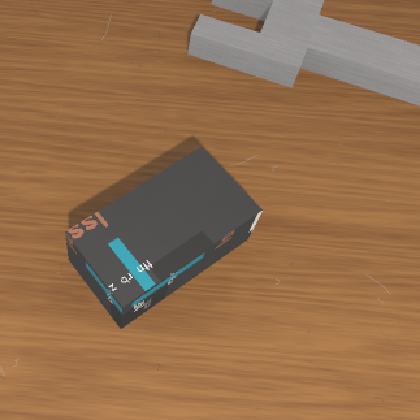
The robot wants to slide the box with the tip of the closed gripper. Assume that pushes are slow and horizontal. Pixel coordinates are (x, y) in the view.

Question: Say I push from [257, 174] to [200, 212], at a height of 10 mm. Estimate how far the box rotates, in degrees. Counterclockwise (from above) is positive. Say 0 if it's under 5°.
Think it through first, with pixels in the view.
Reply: In the view, it goes mostly left.
The center of mass is at [162, 235]. Projected to the push's height, it's at [161, 239].
The push's line passes through the center of mass.
Pushing left, through the center of mass, slides it with almost no turn.
Answer: 0
